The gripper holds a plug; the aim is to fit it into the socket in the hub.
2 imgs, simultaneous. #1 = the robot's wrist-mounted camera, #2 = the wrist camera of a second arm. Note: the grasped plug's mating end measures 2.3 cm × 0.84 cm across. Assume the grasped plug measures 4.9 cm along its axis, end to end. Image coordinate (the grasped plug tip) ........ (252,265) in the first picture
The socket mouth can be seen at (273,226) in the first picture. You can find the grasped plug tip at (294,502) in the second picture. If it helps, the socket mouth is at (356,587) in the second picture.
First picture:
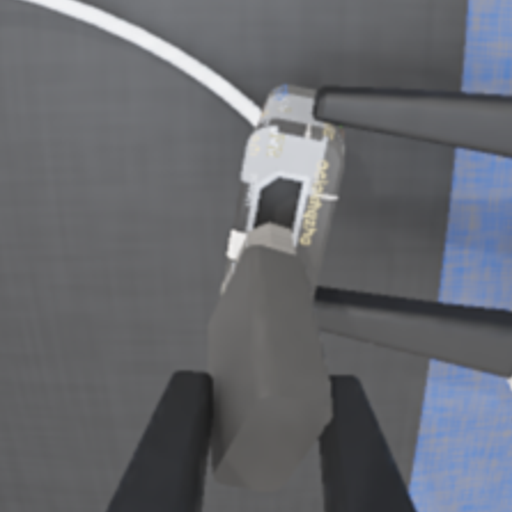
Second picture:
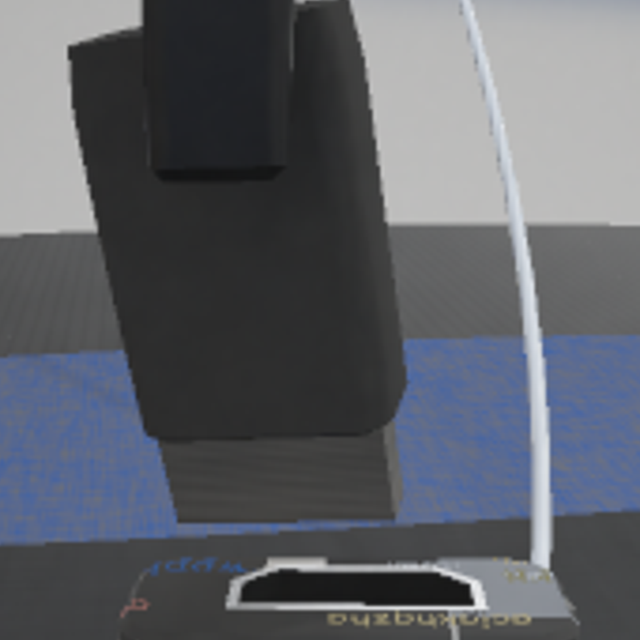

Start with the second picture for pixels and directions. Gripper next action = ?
Tilt the plug's back end 8.7 degrees to the right and 10.6 degrees away from the viewer, pivoting on its tip. Twist it 12.7 degrees anticlockwise, as seen from its back end. Move the plug 0.6 cm to the right and 0.3 cm toward the viewer. Then guide it straight in.
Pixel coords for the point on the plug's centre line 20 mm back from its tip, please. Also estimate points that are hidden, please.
(260,322)
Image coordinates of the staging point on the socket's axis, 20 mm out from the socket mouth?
(358,398)
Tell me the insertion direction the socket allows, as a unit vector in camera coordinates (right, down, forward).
[-0.02, 0.96, 0.28]
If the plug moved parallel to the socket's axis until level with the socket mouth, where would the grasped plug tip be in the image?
(294,575)
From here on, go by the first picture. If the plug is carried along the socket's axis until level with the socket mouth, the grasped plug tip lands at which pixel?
(256,249)
